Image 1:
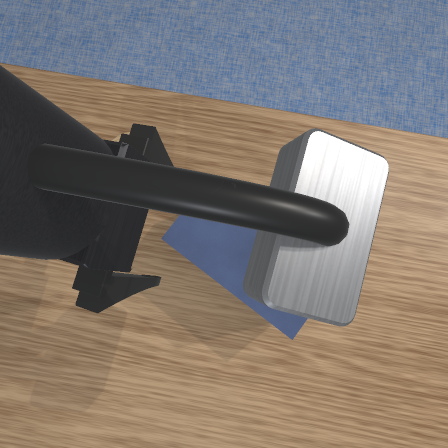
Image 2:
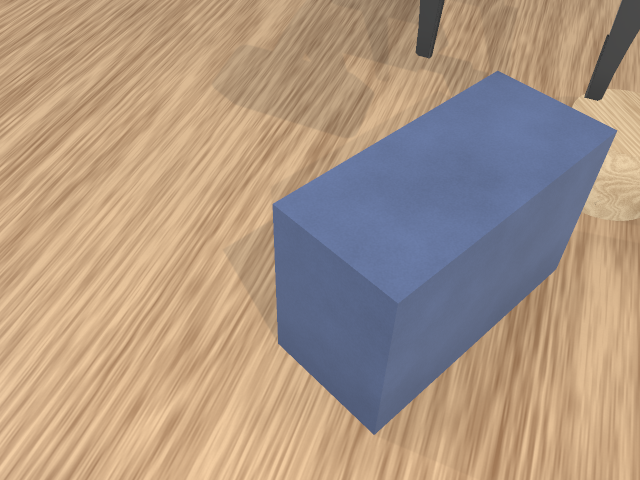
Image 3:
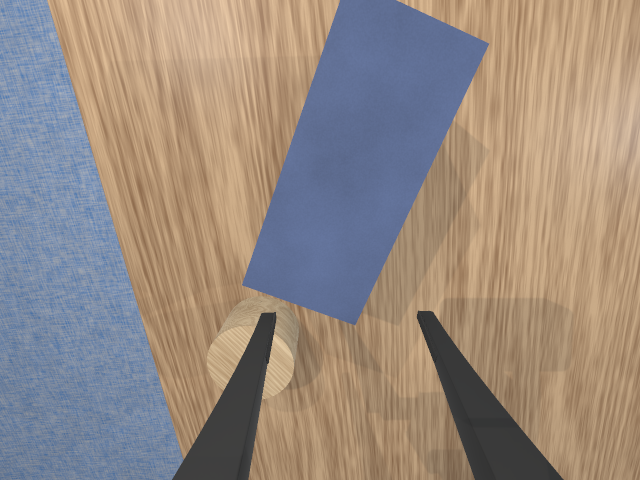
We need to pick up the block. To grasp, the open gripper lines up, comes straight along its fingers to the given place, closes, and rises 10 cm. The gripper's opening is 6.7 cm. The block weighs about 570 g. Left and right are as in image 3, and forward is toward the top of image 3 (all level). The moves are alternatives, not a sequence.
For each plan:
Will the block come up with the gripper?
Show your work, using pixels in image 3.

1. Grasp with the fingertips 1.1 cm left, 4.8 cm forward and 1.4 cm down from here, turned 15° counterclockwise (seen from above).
Open fingertips: [256, 227] and [391, 190]
Their height above the table: 7.3 cm
Way in: a finger hits the block at [401, 203].
Answer: No

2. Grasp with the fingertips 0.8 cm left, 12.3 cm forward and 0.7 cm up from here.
Open fingertips: [235, 5] and [432, 1]
Their height above the table: 9.4 cm
Way in: clear.
Between the pads: nothing. They close 1.0 cm short of it.
Answer: No
